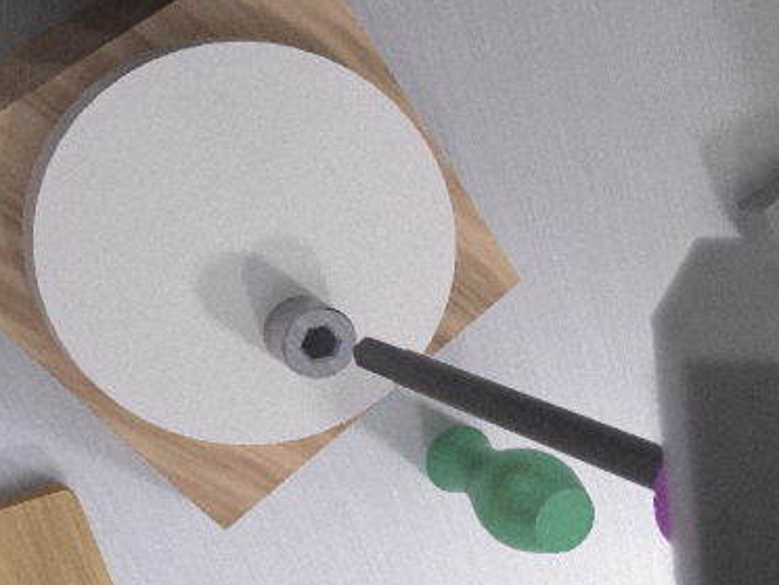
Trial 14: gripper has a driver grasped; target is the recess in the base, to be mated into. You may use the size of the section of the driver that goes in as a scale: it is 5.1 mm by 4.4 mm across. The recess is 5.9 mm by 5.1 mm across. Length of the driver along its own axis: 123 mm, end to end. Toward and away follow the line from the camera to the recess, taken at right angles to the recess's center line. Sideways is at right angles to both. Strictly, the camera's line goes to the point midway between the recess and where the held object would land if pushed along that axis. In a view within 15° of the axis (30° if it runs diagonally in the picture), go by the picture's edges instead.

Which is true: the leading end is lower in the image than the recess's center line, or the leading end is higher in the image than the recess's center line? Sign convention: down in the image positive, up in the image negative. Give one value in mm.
-2.5

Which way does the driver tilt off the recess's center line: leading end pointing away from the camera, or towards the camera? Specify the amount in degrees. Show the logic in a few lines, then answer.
Leading end at (367, 352)
50 mm back along its center line: (581, 437)
If it were straight, that would be at (576, 476)
The difference has a component of 15.7 px towards the camera
At about 6.54 px/mm, that's 15.7 / 6.54 = 2.4 mm
Its tail end leans asin(2.4 / 50) = 3° that way, so its leading end points away from the camera
Final answer: Away, 3°

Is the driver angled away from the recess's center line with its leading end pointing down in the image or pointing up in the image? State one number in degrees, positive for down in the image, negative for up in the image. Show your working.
Leading end at (367, 352)
50 mm back along its center line: (581, 437)
If it were straight, that would be at (576, 476)
The difference has a component of 34.9 px up in the image
At about 8.56 px/mm, that's 34.9 / 8.56 = 4.1 mm
Its tail end leans asin(4.1 / 50) = 5° that way, so its leading end points down in the image
Final answer: 5

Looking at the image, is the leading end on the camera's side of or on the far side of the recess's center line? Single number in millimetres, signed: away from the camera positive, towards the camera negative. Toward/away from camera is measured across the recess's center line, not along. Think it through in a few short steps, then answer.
Leading end at (367, 352), recess at (321, 343)
Gap along the axis ≈ 28.6 mm
Pushed straight in, it lands at (277, 299)
Its miss has a component of 61.4 px towards the camera
Scale that way ≈ 6.18 px/mm
Offset = 61.4 / 6.18 = 9.9 mm
Final answer: -9.9
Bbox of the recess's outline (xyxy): [303, 327, 338, 360]
